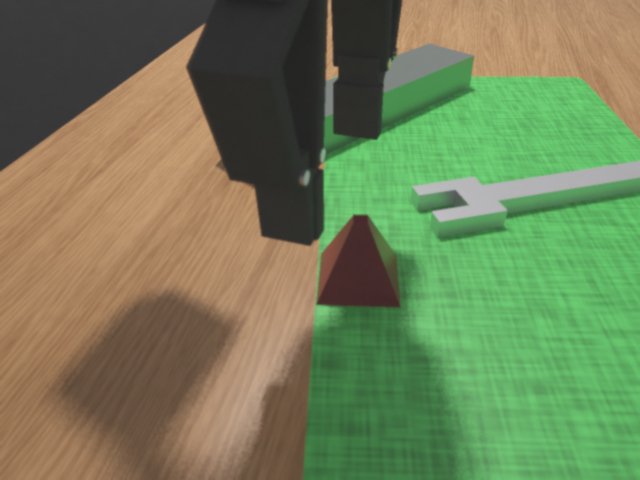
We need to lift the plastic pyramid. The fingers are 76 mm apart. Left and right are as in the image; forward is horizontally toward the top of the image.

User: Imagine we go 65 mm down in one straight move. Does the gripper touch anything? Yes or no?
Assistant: Yes
